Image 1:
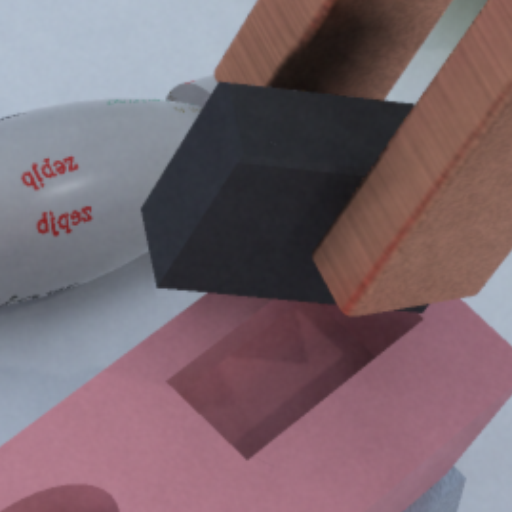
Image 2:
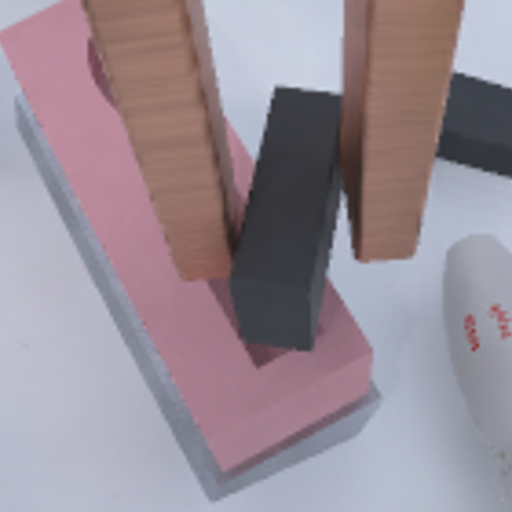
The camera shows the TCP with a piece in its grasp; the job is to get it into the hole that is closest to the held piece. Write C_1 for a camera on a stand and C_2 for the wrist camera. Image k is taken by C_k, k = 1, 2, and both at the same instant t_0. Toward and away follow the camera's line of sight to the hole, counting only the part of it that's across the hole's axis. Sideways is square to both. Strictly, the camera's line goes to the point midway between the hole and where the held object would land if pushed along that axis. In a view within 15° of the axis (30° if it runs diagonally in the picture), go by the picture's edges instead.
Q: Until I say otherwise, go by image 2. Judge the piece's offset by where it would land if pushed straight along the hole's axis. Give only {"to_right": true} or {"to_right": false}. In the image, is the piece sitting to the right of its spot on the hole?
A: {"to_right": true}

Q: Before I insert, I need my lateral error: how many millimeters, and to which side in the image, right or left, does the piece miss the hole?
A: 10.6 mm, right

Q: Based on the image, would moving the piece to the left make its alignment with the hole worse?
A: No

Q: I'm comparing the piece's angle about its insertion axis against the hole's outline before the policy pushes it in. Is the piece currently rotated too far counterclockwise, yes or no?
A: No.

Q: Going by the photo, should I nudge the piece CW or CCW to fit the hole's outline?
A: Nudge it 39° CCW.

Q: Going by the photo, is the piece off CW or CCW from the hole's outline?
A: It's off 39° CW.

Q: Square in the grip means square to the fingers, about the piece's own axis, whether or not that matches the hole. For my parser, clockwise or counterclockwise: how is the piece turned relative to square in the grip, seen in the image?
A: clockwise

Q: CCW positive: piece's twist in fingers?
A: -16°

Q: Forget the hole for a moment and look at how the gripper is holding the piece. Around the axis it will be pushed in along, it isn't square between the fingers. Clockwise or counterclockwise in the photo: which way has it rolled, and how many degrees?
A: clockwise, 16 degrees
